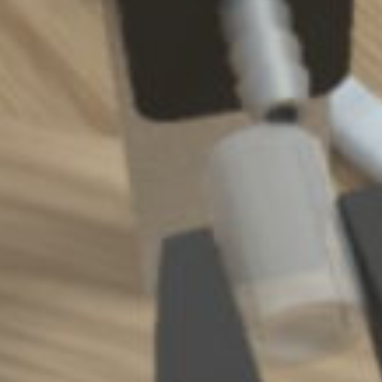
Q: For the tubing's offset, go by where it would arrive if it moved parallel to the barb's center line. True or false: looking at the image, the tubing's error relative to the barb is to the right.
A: False

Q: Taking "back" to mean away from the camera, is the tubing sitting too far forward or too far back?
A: too far forward

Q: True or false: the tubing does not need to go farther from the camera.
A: False

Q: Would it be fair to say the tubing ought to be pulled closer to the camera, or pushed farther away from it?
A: pushed
